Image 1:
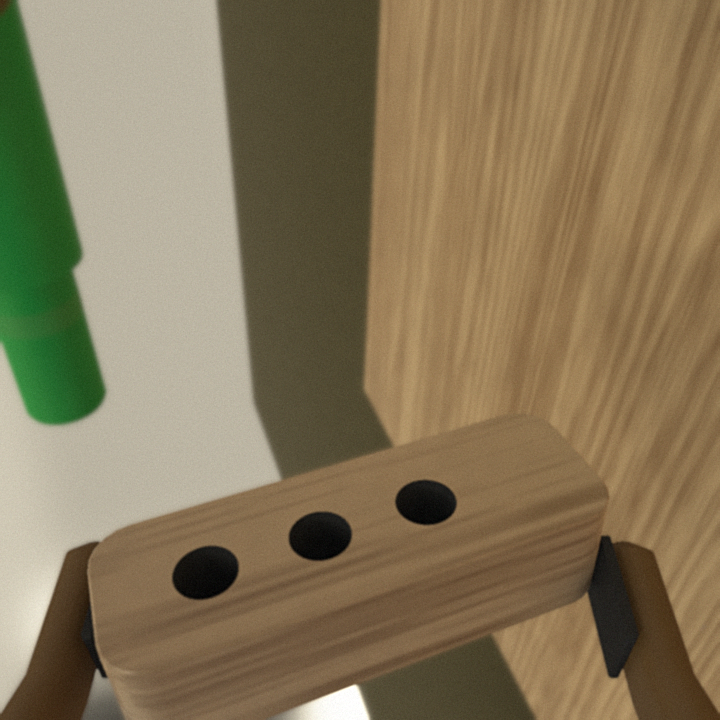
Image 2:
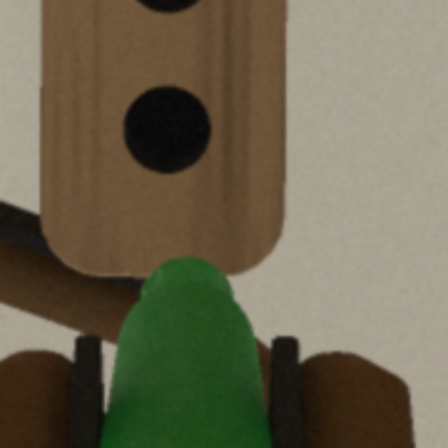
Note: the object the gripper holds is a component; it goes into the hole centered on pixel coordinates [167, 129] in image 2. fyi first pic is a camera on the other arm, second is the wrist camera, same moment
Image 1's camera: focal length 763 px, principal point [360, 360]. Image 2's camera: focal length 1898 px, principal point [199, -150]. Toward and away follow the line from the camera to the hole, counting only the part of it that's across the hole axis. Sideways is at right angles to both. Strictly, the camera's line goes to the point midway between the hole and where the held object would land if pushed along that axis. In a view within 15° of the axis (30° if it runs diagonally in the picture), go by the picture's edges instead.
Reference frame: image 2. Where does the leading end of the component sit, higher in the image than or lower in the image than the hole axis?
lower

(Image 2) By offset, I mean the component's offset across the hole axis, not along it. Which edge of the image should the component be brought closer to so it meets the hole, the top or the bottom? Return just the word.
top

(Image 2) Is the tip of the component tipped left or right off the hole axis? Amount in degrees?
1 deg left

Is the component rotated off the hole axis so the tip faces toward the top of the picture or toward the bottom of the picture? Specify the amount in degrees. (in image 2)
1 deg down

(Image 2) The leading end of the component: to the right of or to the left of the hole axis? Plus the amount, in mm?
2 mm right

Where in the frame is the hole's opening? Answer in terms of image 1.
[205, 571]

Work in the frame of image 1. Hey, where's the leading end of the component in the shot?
[67, 401]

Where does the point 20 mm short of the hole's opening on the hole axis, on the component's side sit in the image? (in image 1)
[173, 440]

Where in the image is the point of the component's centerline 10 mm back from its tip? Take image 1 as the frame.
[35, 302]

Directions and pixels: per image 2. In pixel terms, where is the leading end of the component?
[187, 303]

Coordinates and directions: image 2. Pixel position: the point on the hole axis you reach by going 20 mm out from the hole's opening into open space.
[160, 169]

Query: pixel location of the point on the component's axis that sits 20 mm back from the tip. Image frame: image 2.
[186, 377]

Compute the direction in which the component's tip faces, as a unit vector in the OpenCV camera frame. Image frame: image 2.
[0.00, 0.02, 1.00]

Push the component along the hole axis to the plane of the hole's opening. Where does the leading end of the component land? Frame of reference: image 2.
[192, 221]

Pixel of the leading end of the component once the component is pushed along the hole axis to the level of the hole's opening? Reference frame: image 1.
[138, 609]
